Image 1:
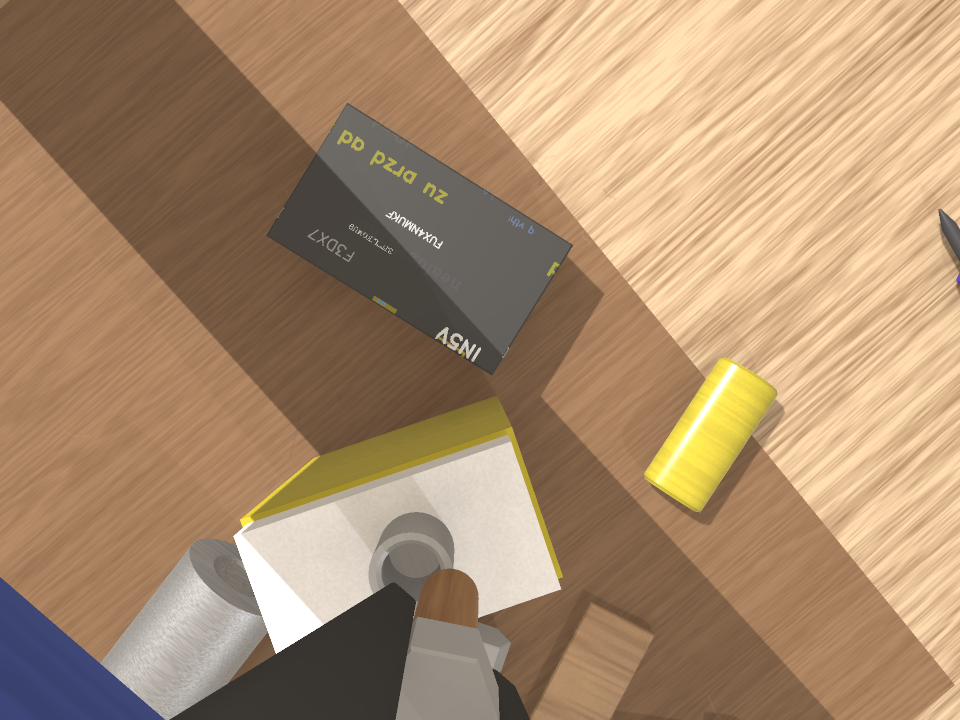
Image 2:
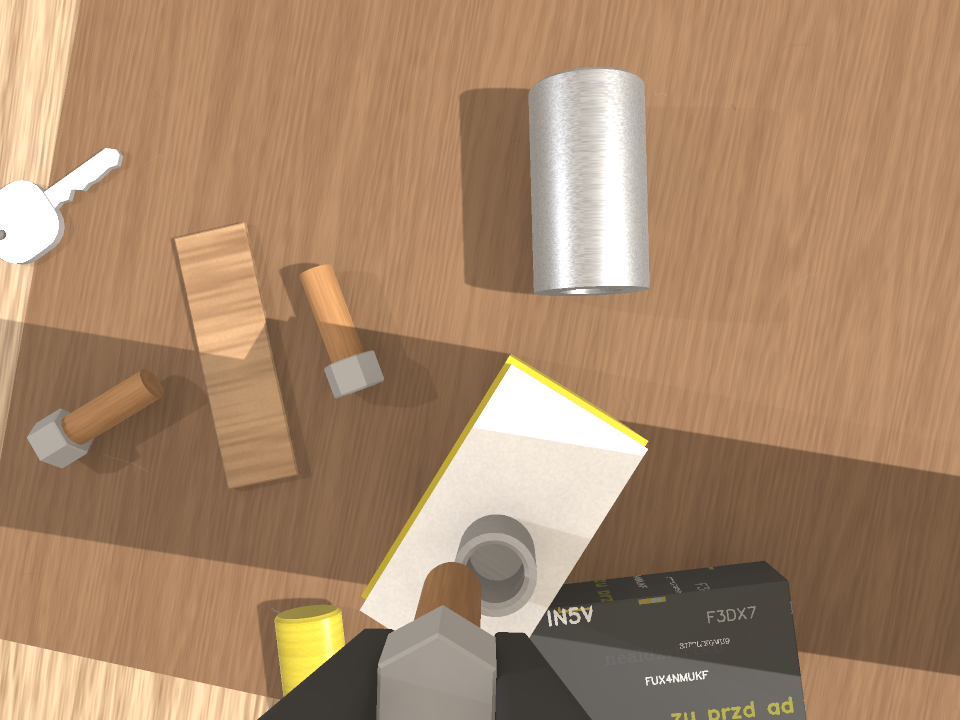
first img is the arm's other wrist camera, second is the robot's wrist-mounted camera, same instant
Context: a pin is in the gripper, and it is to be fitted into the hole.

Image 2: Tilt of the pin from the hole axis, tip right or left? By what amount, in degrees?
2 degrees left

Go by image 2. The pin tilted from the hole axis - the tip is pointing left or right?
Left

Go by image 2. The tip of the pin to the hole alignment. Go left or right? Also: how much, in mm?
8.1 mm right

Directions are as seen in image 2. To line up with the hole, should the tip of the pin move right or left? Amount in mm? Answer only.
8.1 mm right

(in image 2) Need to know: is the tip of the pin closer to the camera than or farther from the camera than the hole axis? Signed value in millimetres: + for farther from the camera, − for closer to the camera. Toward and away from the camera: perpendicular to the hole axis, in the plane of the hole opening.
3.8
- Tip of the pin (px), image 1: (449, 597)
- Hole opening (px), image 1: (410, 574)
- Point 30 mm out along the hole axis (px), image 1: (396, 636)
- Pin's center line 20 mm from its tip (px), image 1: (443, 637)
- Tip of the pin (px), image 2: (452, 591)
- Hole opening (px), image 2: (494, 574)
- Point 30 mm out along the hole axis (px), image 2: (489, 632)
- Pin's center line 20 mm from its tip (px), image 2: (446, 629)
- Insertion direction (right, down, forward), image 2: [0.05, -0.01, 1.00]
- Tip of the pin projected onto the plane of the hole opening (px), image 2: (453, 585)
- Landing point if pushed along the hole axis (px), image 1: (449, 591)

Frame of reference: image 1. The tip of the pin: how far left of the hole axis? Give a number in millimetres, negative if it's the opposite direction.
-8.6
